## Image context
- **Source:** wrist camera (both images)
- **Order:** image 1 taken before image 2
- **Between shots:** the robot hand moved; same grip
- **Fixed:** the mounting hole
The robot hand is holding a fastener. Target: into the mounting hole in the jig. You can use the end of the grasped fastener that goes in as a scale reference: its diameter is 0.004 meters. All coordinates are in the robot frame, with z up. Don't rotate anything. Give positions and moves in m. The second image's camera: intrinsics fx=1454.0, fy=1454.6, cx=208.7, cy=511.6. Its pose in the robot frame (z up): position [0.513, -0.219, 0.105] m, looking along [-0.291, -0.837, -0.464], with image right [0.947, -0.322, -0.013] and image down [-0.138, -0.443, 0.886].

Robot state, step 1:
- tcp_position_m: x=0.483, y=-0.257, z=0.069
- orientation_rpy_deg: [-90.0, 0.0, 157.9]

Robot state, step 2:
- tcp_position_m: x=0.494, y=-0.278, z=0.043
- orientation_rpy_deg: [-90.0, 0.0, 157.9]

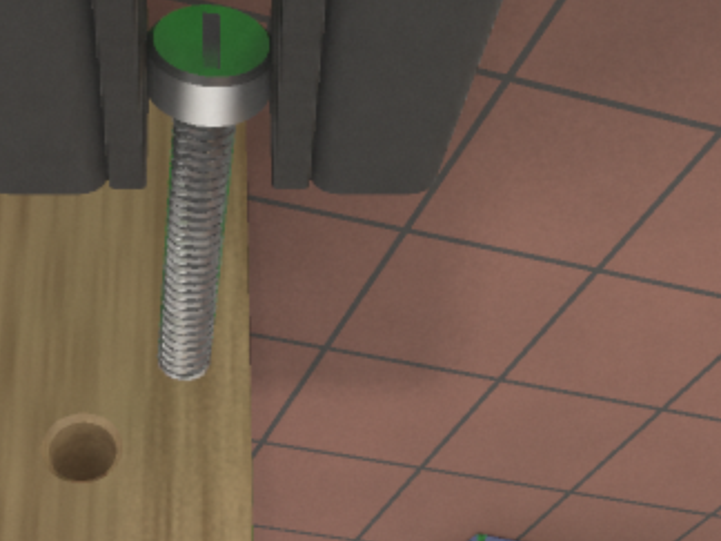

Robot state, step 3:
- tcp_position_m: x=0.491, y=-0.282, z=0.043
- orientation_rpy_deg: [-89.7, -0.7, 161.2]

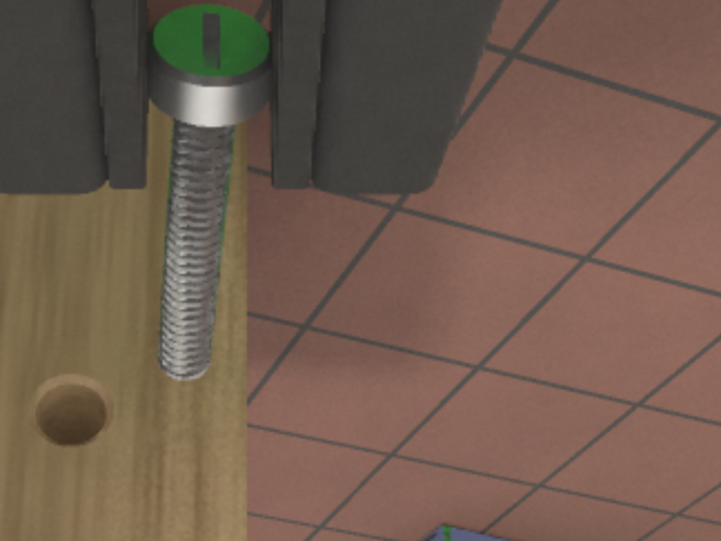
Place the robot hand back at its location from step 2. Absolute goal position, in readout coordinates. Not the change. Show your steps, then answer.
Now at x=0.491, y=-0.282, z=0.043
Move by x=0.003, y=0.004, z=0.000
x: 0.491 + 0.003 = 0.494
y: -0.282 + 0.004 = -0.278
z: 0.043 + 0.000 = 0.043
=> x=0.494, y=-0.278, z=0.043
